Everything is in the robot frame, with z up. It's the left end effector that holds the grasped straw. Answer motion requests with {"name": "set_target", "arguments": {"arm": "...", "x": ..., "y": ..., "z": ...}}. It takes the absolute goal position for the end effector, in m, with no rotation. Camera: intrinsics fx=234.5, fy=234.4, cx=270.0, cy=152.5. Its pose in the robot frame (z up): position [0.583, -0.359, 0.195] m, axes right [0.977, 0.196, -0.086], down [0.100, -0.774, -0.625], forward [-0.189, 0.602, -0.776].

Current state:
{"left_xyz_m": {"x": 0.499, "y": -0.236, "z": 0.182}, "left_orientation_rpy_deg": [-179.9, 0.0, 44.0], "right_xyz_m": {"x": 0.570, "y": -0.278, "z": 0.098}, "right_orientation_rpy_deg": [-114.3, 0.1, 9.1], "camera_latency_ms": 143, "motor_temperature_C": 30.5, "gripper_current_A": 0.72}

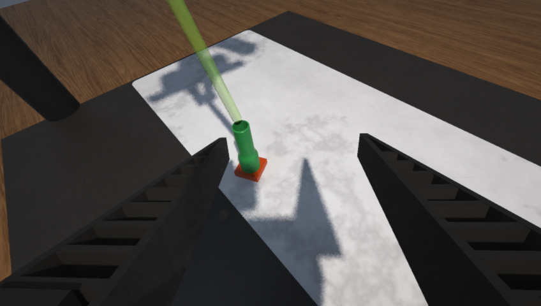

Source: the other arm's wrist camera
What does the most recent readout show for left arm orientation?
[-179.9, 0.0, 44.0]
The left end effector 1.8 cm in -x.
{"name": "set_target", "arguments": {"arm": "left", "x": 0.481, "y": -0.236, "z": 0.182}}
